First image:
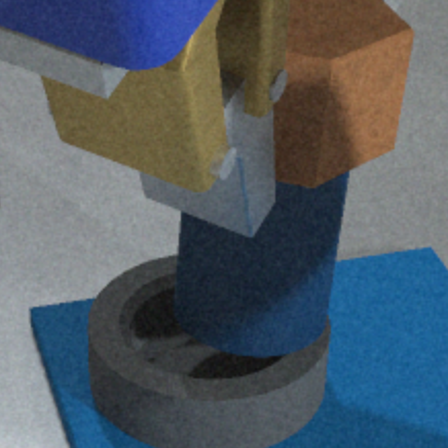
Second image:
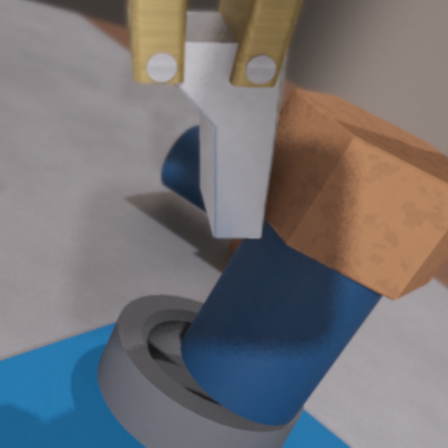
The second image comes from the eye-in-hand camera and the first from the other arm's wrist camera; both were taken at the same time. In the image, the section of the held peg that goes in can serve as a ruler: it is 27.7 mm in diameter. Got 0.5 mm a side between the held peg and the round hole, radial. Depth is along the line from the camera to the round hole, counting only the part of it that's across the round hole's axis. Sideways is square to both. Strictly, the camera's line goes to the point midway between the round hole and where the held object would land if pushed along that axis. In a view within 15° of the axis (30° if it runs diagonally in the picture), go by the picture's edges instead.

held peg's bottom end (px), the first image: (249, 311)
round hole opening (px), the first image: (209, 321)
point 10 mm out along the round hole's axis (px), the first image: (210, 276)
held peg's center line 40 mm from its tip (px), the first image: (273, 111)
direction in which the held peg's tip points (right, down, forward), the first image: [-0.07, 0.83, 0.55]
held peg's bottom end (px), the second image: (238, 374)
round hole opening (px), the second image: (211, 355)
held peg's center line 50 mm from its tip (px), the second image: (369, 176)
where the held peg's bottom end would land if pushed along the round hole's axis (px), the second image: (236, 378)
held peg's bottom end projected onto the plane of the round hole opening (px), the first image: (249, 316)
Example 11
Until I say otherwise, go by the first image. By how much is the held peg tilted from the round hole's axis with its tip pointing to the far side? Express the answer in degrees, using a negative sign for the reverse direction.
-3
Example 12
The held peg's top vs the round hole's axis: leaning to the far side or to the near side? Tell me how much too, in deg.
far side, 3°
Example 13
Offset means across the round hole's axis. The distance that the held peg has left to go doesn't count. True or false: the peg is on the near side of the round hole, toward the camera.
False
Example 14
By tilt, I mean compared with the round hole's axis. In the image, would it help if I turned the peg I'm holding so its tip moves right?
Yes
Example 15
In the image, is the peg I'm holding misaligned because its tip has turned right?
No
